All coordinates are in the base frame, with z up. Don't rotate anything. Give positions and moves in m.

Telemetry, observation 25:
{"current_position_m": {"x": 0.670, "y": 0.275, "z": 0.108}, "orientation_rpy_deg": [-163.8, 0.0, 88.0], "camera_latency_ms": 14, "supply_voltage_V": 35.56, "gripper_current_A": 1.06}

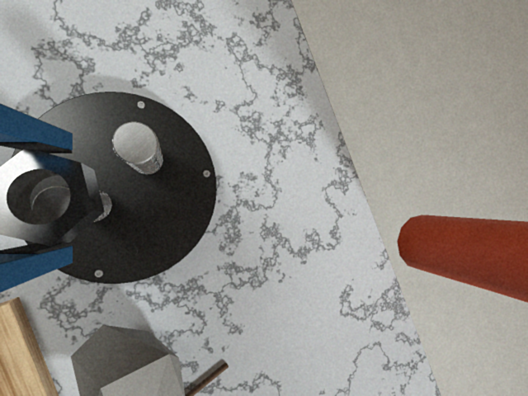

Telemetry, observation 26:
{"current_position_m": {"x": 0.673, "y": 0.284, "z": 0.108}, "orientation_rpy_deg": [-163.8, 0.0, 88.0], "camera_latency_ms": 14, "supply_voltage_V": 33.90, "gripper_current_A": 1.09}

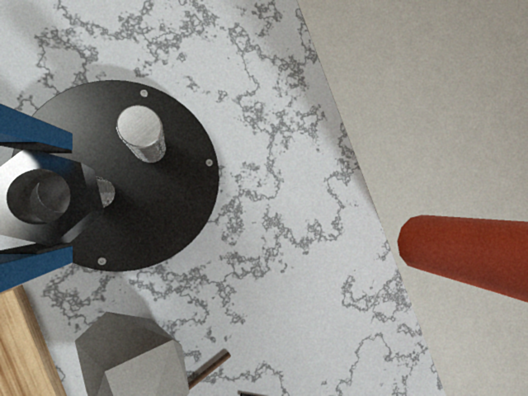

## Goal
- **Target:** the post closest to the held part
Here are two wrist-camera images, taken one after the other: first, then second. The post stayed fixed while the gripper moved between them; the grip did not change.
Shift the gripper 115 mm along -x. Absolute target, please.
{"x": 0.558, "y": 0.284, "z": 0.108}
